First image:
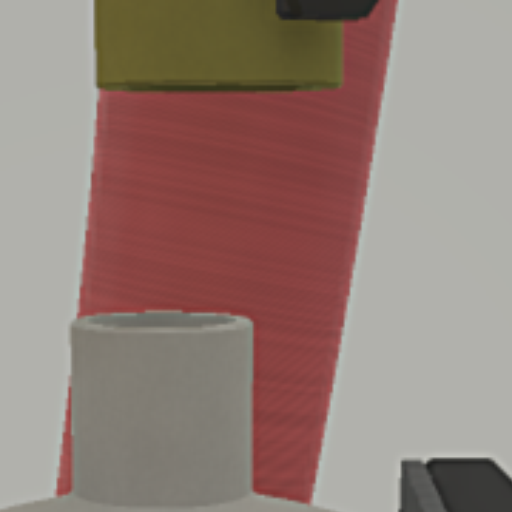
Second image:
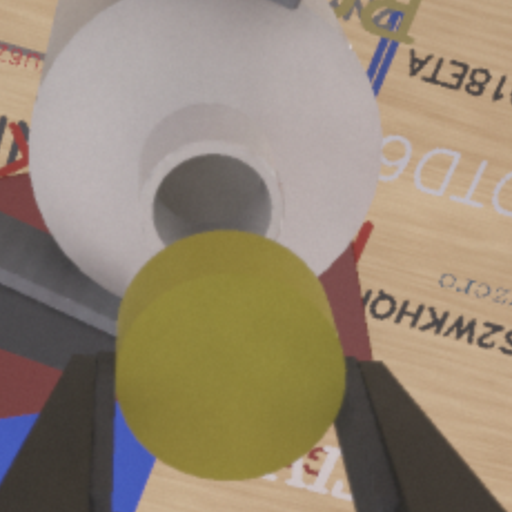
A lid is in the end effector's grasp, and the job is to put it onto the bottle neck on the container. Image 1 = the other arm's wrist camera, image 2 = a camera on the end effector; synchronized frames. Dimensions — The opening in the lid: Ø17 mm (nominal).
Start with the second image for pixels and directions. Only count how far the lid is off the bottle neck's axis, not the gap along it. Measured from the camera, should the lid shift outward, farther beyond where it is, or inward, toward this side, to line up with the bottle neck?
Inward
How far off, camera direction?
5.7 mm too far from the camera.
